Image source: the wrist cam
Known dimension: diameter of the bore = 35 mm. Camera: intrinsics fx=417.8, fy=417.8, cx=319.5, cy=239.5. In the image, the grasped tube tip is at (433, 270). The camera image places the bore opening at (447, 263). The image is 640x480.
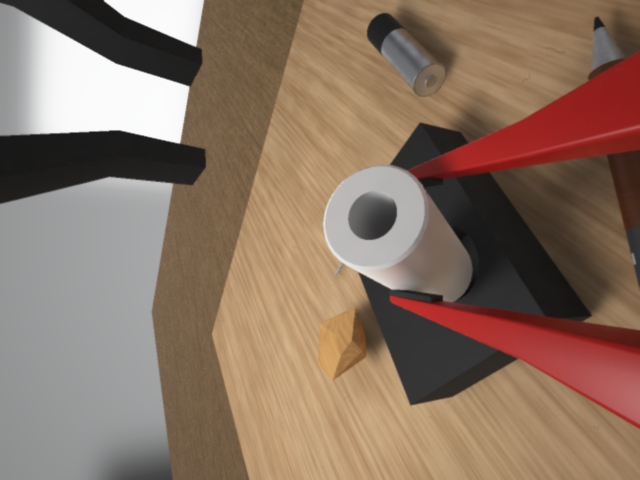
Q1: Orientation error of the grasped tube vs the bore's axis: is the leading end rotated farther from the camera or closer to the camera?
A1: Farther

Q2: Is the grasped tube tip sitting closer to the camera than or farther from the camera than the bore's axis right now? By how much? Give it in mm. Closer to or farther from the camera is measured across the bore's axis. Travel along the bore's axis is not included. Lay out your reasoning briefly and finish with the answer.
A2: Leading end at (433, 270), bore at (447, 263)
Gap along the axis ≈ 11.2 mm
Pushed straight in, it lands at (451, 270)
Its miss has a component of 3.7 px closer to the camera
Scale that way ≈ 1.64 px/mm
Offset = 3.7 / 1.64 = 2.3 mm
=> Closer, 2.3 mm

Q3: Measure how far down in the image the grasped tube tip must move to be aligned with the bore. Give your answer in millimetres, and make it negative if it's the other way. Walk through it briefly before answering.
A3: Leading end at (433, 270), bore at (447, 263)
Gap along the axis ≈ 11.2 mm
Pushed straight in, it lands at (451, 270)
Its miss has a component of 6.8 px down in the image
Scale that way ≈ 2.15 px/mm
Offset = 6.8 / 2.15 = 3.2 mm
=> -3.2

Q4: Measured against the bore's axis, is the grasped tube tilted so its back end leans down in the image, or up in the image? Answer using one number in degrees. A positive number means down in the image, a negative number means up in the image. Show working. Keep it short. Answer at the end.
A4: Leading end at (433, 270)
50 mm back along its center line: (400, 240)
If it were straight, that would be at (340, 269)
The difference has a component of 28.5 px up in the image
At about 2.7 px/mm, that's 28.5 / 2.7 = 10.6 mm
Its back end leans asin(10.6 / 50) = 12° that way, so its leading end points down in the image
=> -12

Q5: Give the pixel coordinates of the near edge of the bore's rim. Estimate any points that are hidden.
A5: (478, 263)

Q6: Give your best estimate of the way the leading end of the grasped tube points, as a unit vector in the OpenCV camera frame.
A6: [0.46, 0.27, 0.84]

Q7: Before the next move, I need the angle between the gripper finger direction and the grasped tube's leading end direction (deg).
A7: 60°

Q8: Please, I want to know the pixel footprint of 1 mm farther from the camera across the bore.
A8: 1.6

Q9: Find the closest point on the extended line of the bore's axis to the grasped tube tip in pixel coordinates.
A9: (430, 263)
